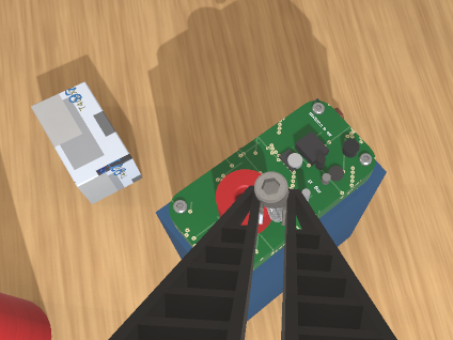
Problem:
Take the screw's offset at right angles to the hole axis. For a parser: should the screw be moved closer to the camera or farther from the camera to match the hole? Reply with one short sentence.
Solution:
It should be moved farther from the camera.

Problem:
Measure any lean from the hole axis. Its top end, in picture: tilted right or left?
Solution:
left

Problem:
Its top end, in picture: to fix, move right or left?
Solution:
right

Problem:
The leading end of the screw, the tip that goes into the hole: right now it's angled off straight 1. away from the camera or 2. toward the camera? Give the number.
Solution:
1

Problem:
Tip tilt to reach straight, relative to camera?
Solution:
2° toward the camera.

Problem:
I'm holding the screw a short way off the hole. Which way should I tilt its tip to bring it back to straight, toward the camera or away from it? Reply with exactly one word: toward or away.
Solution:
toward

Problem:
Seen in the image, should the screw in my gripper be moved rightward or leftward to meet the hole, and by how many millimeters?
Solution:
Leftward, 11.1 mm

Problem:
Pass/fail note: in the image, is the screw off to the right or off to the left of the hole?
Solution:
Off to the right

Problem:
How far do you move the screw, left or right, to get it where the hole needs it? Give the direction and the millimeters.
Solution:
11.1 mm left
